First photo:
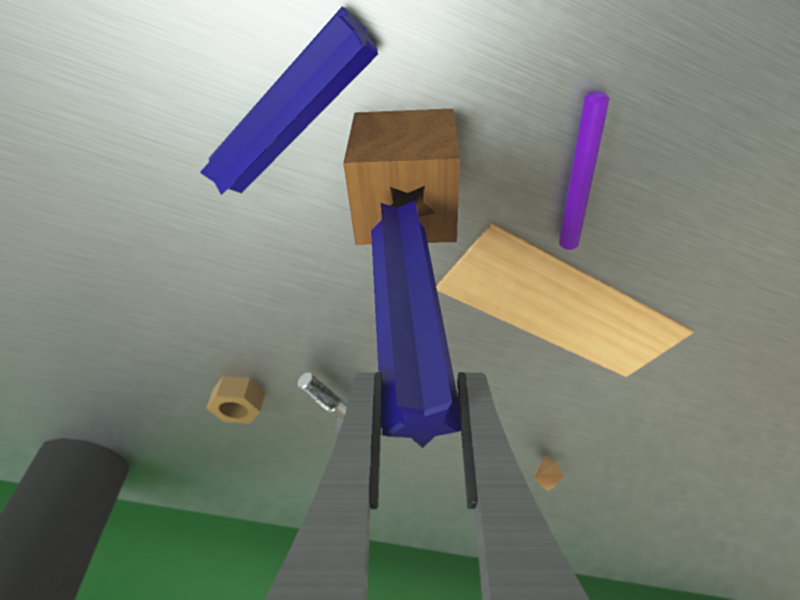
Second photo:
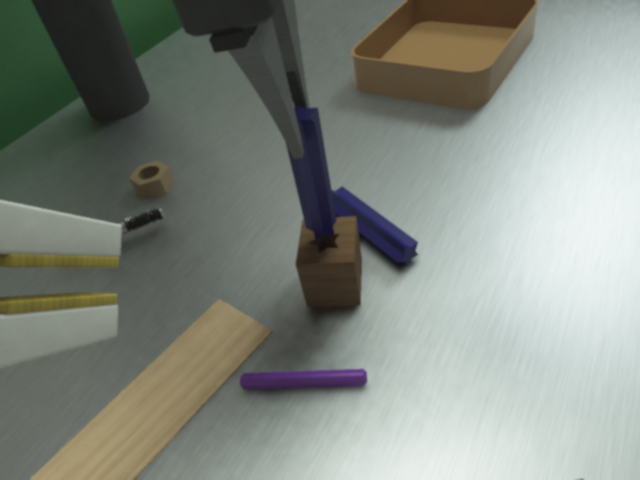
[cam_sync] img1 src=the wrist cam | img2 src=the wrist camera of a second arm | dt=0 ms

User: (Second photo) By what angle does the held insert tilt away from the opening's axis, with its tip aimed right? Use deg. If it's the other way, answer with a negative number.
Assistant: 0
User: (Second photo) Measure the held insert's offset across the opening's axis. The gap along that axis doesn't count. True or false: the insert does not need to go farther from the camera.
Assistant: True
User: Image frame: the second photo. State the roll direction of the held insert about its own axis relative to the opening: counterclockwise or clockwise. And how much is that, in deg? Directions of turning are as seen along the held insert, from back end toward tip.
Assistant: Clockwise, 3°
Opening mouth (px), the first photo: [408, 206]
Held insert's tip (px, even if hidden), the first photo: [397, 220]
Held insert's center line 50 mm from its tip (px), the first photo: [409, 311]
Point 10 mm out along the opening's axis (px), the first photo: [408, 221]
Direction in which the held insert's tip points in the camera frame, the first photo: [-0.08, -0.67, 0.73]
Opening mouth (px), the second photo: [325, 241]
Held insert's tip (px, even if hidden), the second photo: [322, 229]
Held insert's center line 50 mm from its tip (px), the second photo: [311, 172]
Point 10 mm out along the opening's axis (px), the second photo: [323, 230]
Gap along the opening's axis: 7.4 mm
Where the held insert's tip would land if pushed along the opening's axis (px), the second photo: [324, 237]
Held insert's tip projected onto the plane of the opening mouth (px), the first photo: [398, 209]
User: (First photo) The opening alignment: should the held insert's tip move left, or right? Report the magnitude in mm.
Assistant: Right, 3.9 mm
